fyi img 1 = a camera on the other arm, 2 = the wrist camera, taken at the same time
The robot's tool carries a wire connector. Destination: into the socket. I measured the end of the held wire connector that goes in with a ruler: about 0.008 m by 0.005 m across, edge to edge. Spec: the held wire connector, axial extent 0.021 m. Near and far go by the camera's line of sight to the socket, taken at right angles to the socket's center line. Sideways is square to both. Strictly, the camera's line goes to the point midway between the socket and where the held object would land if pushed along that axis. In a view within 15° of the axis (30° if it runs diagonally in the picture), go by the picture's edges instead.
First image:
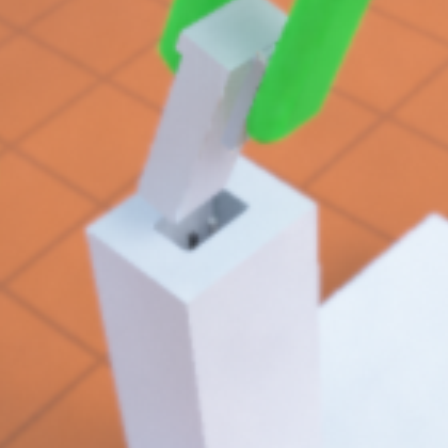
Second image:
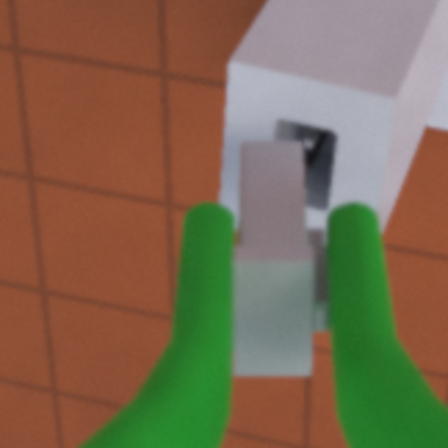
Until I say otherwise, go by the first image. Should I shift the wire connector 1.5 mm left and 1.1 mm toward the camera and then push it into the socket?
Not yet. That move goes the wrong way. Tilt the wire connector's tail end 18° left and 7° away from the camera, pivoting on its leading end. Twist it 6° clockwise, as seen from its tail end. Shift the wire connector 1.5 mm right and 1.1 mm toward the camera. Then slide it straight in.
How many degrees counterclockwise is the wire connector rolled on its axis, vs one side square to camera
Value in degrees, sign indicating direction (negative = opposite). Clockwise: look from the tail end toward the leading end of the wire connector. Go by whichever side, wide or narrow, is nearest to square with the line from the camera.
-26
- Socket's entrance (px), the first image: (201,216)
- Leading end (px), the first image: (181,189)
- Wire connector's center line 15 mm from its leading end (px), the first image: (222,79)
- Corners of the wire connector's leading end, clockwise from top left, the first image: (134,192), (189,154), (228,186), (173,226)
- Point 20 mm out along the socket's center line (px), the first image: (184,50)
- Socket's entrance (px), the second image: (302,165)
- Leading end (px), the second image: (271,183)
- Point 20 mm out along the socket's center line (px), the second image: (227,314)
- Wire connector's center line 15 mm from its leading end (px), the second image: (272,275)
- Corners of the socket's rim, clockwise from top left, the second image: (275,117), (338,131), (327,212), (268,198)
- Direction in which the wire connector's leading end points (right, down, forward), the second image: [0.00, -0.49, 0.87]
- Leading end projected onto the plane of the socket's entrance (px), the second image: (280,165)
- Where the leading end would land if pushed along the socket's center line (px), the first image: (184,210)
